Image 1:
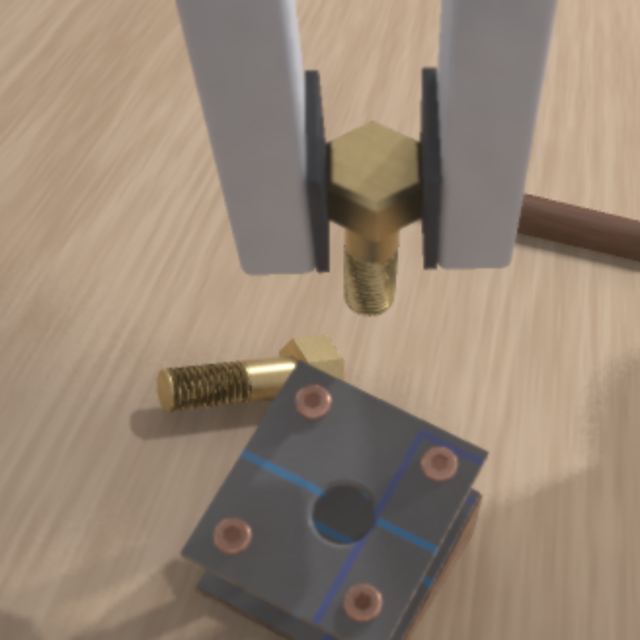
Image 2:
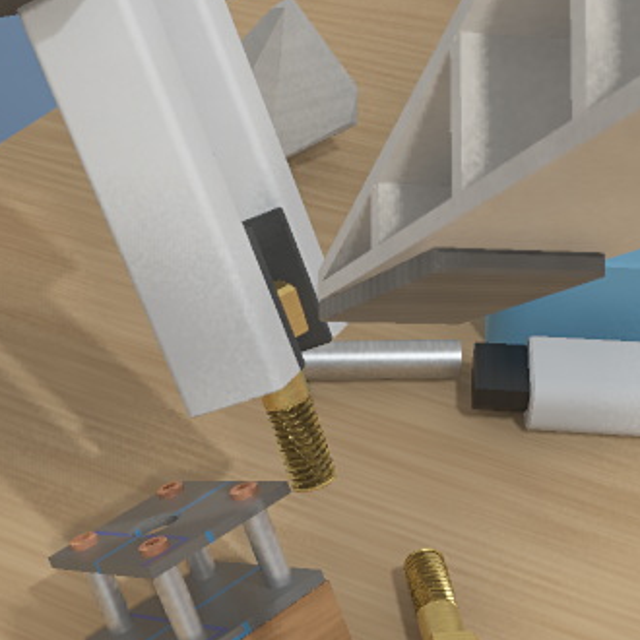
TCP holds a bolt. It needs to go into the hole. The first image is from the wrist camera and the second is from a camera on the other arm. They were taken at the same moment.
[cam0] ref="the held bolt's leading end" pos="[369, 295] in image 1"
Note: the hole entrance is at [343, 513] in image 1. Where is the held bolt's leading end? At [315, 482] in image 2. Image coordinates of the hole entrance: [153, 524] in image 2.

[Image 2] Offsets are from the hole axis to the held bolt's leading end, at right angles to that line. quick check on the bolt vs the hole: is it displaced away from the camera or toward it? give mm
toward the camera, 20.0 mm

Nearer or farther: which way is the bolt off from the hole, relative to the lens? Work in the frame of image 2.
Nearer

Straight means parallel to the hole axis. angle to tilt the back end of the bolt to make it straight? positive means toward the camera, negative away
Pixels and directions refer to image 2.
-3°

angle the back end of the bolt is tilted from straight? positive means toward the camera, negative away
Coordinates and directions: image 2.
+3°

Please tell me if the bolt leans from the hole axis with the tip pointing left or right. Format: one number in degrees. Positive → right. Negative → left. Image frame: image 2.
-2

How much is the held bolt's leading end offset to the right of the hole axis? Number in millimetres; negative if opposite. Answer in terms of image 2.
28.3

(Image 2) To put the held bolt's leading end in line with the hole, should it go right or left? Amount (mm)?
28.3 mm left

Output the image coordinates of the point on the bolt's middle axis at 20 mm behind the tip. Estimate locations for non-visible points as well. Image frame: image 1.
[372, 219]

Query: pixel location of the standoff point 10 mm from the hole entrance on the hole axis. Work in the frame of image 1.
[341, 489]

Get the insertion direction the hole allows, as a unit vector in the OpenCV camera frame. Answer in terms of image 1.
[-0.02, 0.36, 0.93]

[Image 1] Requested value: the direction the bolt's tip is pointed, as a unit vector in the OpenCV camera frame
[-0.05, 0.40, 0.91]

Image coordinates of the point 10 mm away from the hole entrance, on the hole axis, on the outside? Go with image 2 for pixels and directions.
[133, 474]

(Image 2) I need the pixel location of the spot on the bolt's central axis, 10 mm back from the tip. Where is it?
[296, 427]

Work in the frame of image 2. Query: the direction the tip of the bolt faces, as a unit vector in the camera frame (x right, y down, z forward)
[0.33, 0.89, 0.32]

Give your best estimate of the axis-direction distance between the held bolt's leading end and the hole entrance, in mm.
1.9

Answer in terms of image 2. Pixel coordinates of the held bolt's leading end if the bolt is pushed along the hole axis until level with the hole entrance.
[318, 493]

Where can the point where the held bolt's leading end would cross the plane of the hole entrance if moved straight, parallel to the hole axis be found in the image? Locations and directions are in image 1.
[369, 301]

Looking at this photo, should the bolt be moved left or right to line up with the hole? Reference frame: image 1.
It should be moved left.

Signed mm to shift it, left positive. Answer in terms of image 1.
4.9 mm

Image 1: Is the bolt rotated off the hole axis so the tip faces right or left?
left

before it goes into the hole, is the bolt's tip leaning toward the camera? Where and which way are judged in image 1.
yes

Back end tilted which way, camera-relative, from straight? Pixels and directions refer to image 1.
Away from the camera.
